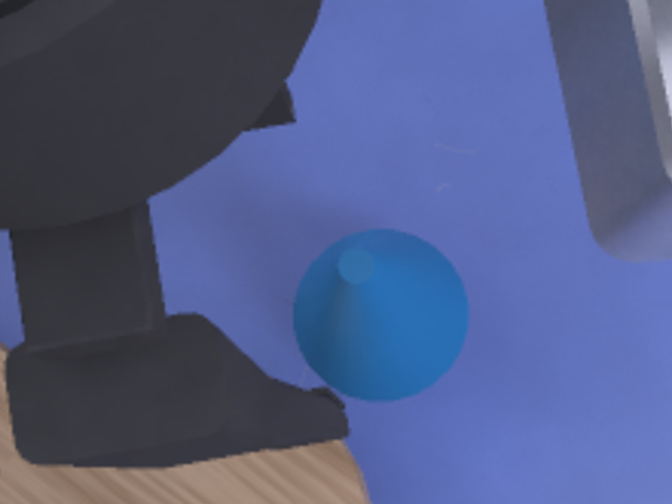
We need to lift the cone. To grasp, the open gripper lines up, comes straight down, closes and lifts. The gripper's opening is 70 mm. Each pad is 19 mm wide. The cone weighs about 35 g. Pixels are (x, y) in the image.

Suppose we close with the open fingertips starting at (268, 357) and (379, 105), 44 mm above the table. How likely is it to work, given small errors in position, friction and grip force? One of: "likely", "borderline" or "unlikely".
borderline
